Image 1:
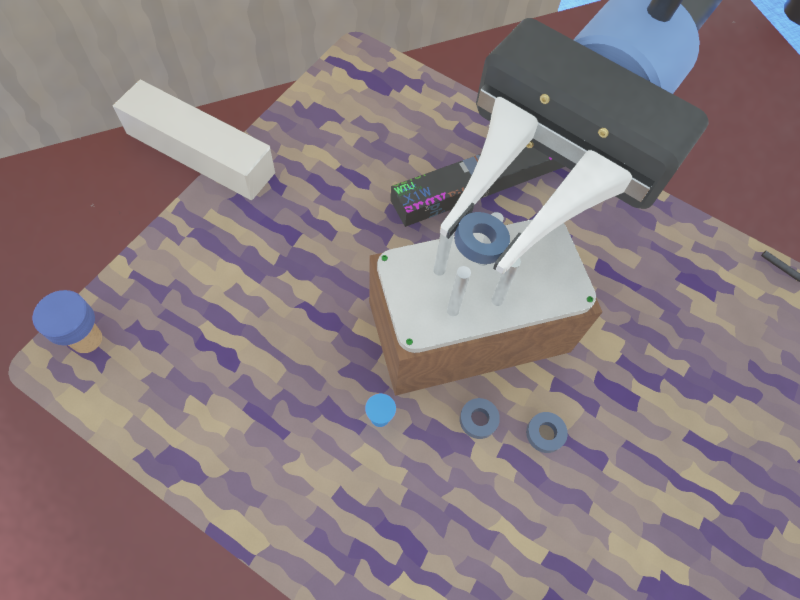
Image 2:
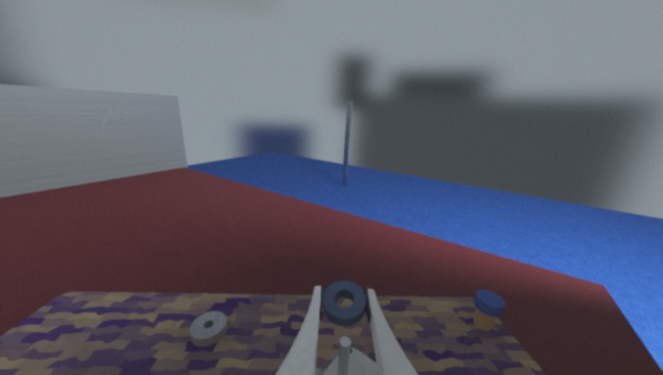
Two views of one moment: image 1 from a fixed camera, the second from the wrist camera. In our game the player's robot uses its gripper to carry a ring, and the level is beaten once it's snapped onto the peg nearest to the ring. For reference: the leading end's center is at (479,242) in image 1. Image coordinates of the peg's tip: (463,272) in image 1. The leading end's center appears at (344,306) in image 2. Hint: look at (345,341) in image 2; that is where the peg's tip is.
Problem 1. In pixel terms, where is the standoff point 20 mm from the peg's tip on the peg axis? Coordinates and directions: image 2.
(347,317)

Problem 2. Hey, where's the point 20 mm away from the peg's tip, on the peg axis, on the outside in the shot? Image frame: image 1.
(469,253)

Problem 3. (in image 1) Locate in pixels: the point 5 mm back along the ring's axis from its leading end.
(482,236)

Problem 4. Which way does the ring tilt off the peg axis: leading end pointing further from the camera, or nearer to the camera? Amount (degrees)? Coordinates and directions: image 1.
nearer, 9 degrees

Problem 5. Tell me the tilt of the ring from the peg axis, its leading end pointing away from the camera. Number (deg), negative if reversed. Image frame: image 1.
-9

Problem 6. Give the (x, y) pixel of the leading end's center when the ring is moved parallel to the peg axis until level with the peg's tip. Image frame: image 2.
(341,343)

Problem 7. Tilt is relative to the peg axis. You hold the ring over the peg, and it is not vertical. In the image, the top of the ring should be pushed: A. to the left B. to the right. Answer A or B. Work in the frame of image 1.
A

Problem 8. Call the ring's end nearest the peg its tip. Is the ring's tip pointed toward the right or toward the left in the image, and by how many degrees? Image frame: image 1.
Toward the left, 8°

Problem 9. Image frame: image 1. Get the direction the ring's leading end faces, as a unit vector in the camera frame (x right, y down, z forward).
[-0.22, 0.52, 0.82]

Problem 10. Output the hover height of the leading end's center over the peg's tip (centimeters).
3.05 cm

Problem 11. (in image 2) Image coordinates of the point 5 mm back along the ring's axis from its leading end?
(344,301)

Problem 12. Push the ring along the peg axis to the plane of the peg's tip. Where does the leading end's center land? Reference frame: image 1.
(470,272)

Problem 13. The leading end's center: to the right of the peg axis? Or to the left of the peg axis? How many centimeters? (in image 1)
right, 0.32 cm
